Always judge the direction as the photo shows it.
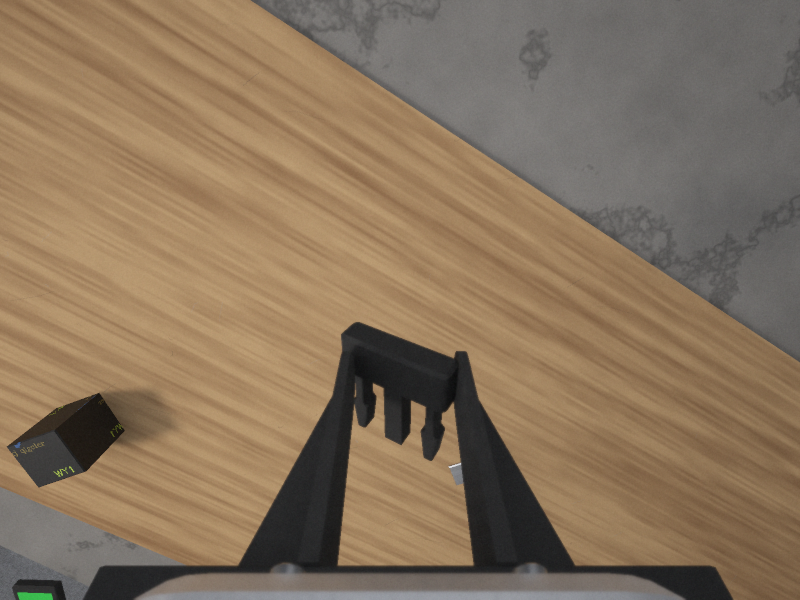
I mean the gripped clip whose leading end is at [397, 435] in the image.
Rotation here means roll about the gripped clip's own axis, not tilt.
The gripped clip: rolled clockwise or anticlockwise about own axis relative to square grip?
Clockwise
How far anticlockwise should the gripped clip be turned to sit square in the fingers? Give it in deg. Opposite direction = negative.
31
